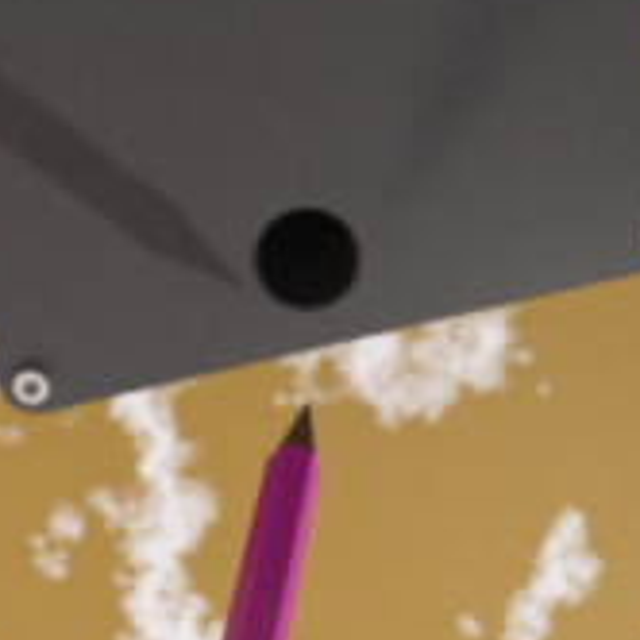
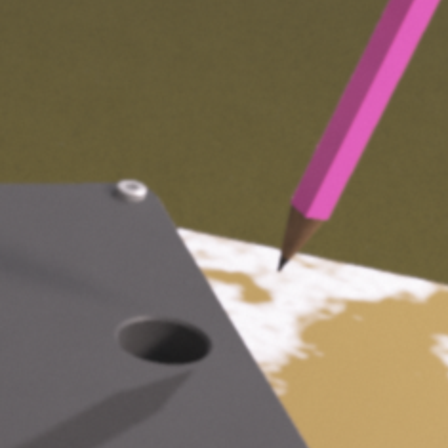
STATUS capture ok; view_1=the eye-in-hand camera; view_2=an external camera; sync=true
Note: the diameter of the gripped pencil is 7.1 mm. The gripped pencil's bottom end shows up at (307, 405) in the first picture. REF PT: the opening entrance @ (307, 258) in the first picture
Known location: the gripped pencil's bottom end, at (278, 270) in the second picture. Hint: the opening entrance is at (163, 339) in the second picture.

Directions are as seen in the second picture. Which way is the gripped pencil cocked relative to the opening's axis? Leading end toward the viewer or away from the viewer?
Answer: Away
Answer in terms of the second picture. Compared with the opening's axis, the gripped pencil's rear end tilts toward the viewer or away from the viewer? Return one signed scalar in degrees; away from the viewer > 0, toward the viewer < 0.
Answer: -8.2
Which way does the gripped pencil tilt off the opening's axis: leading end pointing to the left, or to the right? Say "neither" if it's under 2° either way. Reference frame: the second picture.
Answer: Left
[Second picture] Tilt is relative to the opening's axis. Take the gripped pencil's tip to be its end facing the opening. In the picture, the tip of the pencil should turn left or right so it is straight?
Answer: right
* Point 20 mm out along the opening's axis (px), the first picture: (315, 305)
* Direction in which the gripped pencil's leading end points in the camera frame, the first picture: [0.19, -0.56, 0.80]
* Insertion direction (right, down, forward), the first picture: [0.03, -0.39, 0.92]
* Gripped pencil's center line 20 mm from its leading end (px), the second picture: (328, 171)
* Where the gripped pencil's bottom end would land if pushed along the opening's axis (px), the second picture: (262, 351)
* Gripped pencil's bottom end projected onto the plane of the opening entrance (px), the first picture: (302, 364)
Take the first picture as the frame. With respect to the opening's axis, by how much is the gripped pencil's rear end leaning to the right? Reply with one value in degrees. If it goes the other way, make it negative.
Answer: -11.2
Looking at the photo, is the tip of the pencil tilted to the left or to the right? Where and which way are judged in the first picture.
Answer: To the right.
